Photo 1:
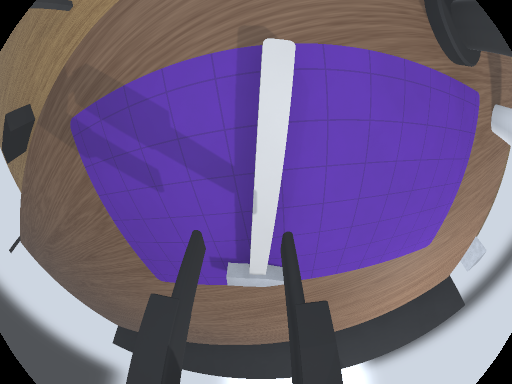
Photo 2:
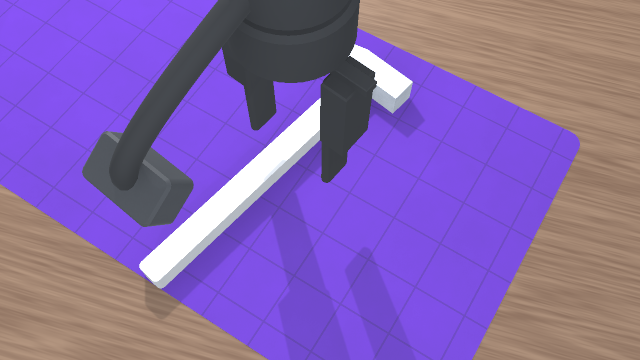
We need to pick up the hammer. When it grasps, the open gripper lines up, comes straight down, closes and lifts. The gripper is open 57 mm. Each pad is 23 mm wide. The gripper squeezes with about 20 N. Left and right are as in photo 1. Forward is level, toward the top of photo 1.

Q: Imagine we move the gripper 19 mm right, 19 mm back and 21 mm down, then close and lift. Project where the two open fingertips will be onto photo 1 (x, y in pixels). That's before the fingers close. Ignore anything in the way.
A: [233, 237] and [297, 237]

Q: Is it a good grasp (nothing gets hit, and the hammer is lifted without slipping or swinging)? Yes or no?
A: No
